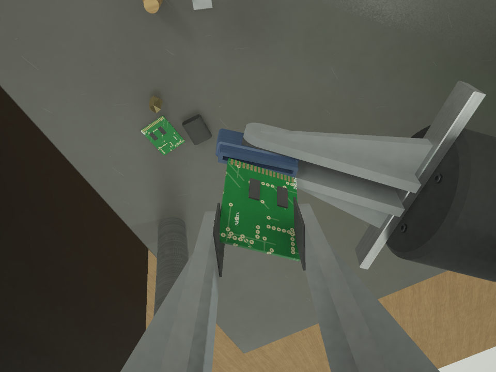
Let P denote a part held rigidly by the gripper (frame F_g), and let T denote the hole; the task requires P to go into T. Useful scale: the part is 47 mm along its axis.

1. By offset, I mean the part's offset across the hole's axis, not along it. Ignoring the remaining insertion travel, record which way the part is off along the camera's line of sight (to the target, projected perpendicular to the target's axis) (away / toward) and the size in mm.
Away, 1.4 mm
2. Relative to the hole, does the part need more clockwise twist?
No.
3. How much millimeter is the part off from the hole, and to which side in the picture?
1.8 mm to the right
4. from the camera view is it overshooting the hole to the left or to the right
to the right
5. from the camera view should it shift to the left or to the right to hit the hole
to the left
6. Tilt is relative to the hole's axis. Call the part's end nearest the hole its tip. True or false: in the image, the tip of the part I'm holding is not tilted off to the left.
True
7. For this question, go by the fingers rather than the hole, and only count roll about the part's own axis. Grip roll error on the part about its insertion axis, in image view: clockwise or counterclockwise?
clockwise
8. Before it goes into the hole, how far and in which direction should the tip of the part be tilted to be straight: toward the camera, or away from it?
12° away from the camera
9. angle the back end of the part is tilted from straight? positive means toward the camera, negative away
-12°
